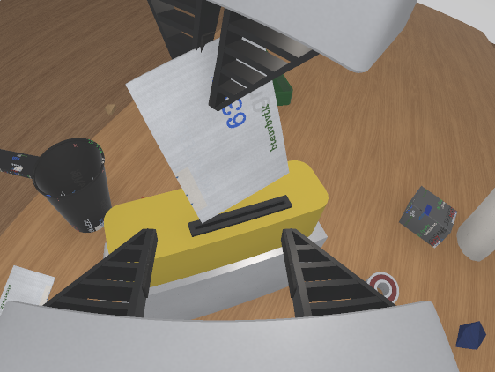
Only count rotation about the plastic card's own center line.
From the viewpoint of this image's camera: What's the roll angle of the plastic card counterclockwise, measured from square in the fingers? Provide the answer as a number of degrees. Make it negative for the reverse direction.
-22.8

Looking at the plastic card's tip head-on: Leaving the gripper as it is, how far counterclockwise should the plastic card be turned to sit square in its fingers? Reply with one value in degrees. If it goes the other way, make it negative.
-22.8

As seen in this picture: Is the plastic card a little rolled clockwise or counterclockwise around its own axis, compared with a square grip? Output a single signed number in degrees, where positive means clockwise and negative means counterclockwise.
+22.8

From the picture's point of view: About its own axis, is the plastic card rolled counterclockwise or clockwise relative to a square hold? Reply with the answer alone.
Clockwise
